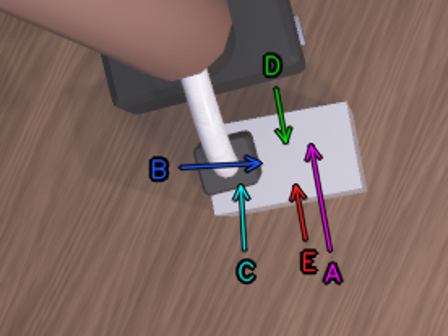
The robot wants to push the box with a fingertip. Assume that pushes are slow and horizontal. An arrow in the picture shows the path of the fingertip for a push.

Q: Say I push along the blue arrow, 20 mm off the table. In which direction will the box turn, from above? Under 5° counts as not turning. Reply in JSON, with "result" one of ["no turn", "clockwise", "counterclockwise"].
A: {"result": "no turn"}

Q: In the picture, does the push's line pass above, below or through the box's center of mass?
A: Through it

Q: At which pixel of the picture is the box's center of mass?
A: (287, 161)

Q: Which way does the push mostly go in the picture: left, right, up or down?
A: right

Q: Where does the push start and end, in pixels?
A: From (181, 167) to (259, 163)
